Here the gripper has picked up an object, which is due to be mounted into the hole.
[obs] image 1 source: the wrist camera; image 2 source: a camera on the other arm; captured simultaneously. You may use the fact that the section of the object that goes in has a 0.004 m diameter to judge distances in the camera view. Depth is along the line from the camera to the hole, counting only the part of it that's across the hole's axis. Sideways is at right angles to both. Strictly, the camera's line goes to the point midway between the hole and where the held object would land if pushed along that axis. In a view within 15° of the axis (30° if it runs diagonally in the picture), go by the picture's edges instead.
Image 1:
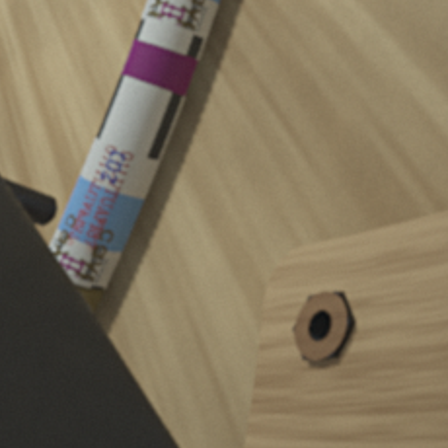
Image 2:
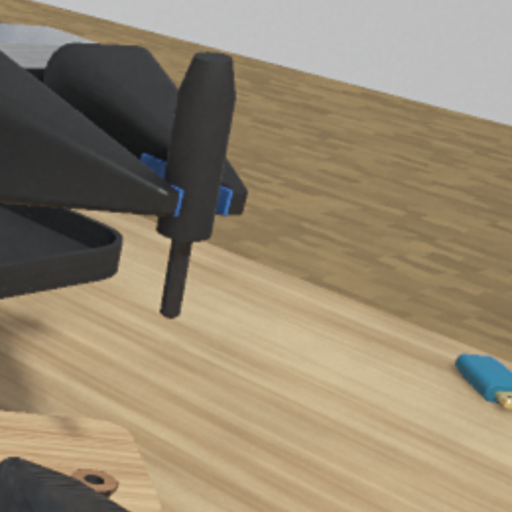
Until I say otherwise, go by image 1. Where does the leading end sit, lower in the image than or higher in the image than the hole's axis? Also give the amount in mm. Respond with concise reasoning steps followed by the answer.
Leading end at (50, 212), hole at (320, 325)
Gap along the axis ≈ 43.0 mm
Pushed straight in, it lands at (294, 269)
Its miss has a component of 51.6 px up in the image
Scale that way ≈ 7.01 px/mm
Offset = 51.6 / 7.01 = 7.4 mm
=> 7.4 mm higher
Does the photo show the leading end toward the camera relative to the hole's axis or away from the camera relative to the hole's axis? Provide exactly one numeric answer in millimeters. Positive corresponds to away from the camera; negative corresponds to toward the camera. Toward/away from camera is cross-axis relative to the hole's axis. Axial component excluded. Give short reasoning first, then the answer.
Image 1: leading end at (50, 212), hole at (320, 325)
Image 2: leading end at (169, 315), hole at (94, 479)
Let g be the gap along the axis, d the offset away from image 1's camera, and s the offset downward in image 1
s ≈ -7.4 mm
In image 1 it looks 35.0 mm out along the axis: 0.68 g + 0.73 d + 0.03 s = 35.0
In image 2 it looks 8.1 mm across the axis (right is positive): 1.0 d - 0.02 s = 8.1
Solving: g = 43.3 mm, d = 8.0 mm
=> 8.0
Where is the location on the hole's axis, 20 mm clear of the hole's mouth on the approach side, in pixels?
(215, 309)
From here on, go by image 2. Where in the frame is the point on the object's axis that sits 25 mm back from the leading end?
(189, 197)
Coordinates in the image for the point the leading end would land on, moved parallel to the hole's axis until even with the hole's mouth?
(130, 503)
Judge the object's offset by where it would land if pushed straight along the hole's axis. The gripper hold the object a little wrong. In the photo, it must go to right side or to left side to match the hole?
Left side
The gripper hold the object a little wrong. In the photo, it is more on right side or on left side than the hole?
Right side
